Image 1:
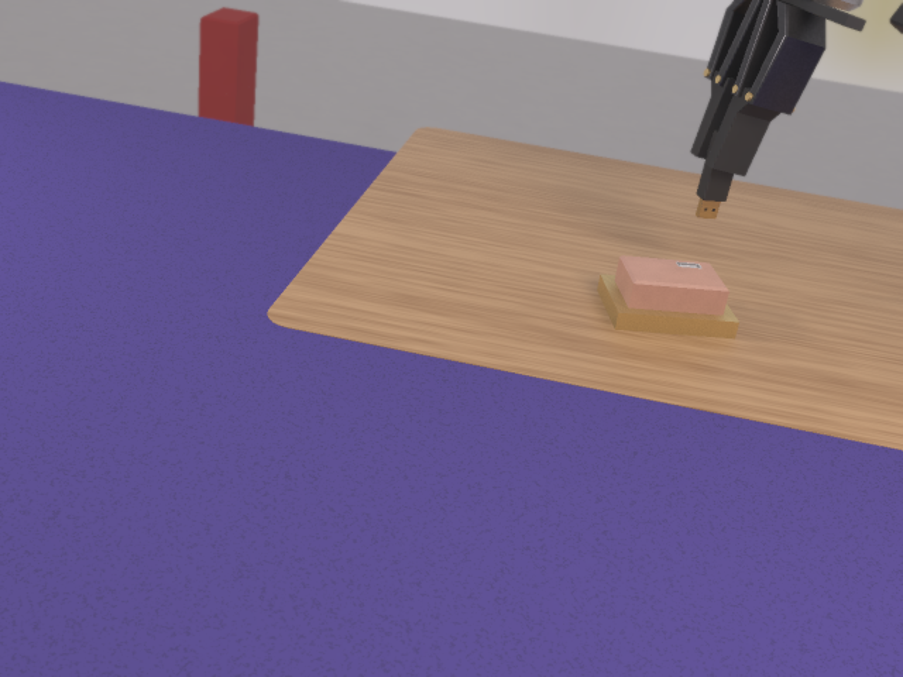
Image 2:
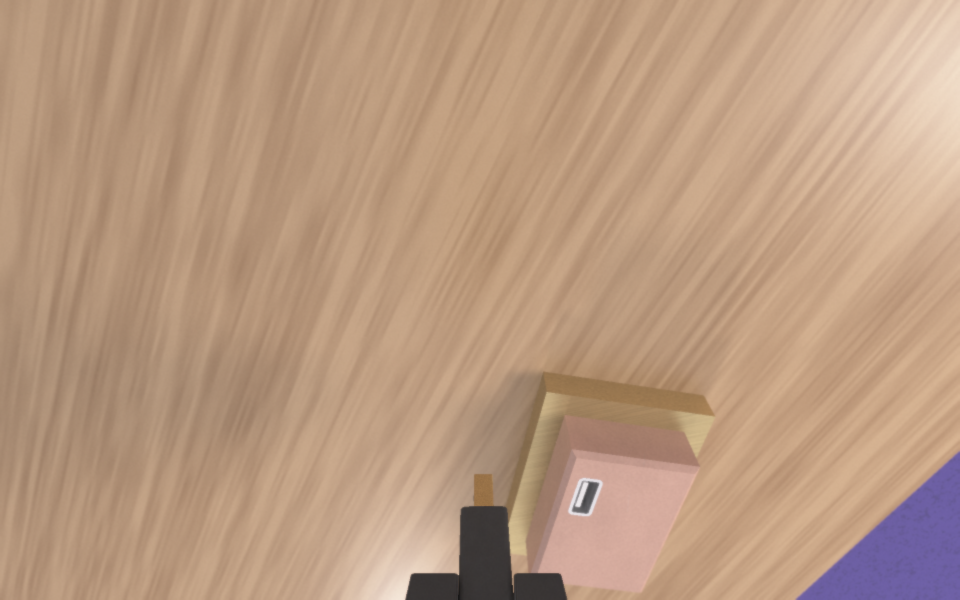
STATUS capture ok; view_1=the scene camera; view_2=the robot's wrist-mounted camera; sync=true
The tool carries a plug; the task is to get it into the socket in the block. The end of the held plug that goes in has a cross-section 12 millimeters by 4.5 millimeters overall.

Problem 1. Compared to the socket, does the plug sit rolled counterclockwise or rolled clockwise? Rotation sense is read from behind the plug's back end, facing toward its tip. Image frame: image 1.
Counterclockwise
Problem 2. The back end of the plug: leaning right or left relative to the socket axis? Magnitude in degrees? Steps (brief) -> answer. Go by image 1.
Tip at (705, 217)
20 mm back along its center line: (714, 185)
If it were straight, that would be at (713, 185)
The difference has a component of 1.3 px right
At about 1.74 px/mm, that's 1.3 / 1.74 = 0.7 mm
Its back end leans asin(0.7 / 20) = 2° that way, so its tip points left
So: 2° right
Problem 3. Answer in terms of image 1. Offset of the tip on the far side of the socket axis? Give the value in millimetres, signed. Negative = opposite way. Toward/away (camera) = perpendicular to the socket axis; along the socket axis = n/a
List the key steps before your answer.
Image 1: tip at (705, 217), socket at (688, 265)
Image 2: tip at (483, 492), socket at (585, 497)
Let g be the gap along the axis, d the offset away from image 1's camera, and s the offset to the right in image 1
s ≈ 2.8 mm
In image 1 it looks 29.9 mm out along the axis: 0.93 g + 0.36 d = 29.9
In image 2 it looks -5.1 mm out along the axis: 0.73 g - 0.47 d - 0.49 s = -5.1
Solving: g = 18.2 mm, d = 36.1 mm
So: +36.1
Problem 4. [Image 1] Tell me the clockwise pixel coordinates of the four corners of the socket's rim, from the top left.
(677, 262), (698, 264), (700, 267), (679, 266)
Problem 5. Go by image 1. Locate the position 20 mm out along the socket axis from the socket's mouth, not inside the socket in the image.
(696, 232)
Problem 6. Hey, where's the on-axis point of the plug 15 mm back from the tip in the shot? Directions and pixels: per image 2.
(484, 541)
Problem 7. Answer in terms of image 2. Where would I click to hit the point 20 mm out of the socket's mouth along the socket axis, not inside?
(597, 556)
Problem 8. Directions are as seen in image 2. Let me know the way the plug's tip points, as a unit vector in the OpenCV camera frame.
[-0.01, -0.44, 0.90]
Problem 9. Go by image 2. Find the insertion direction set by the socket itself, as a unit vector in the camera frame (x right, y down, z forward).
[-0.01, -0.47, 0.88]
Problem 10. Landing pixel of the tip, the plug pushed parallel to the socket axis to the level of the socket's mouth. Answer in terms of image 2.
(482, 441)
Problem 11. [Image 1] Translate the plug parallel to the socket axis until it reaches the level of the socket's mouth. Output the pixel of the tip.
(698, 245)
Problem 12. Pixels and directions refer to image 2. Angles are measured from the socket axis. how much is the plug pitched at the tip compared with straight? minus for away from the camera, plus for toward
-2°
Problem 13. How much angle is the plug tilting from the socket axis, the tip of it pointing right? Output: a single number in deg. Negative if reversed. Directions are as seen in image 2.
-1
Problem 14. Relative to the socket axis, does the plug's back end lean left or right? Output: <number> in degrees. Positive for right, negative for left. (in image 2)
+1
